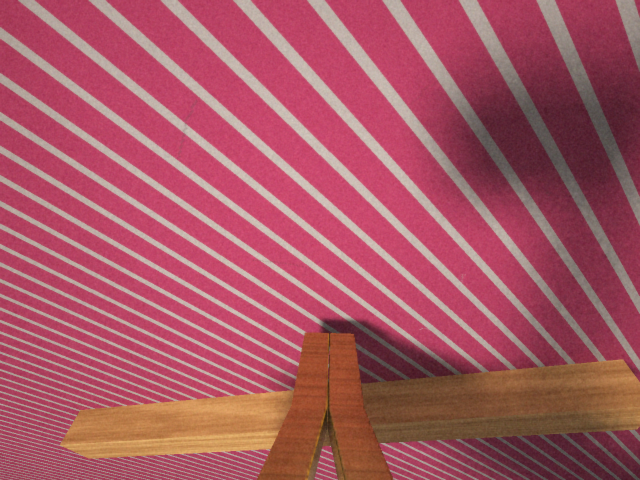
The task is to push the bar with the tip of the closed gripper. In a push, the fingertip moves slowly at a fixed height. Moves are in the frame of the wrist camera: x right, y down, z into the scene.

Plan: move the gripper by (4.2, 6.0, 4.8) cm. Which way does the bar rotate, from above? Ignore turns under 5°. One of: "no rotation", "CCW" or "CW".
CW
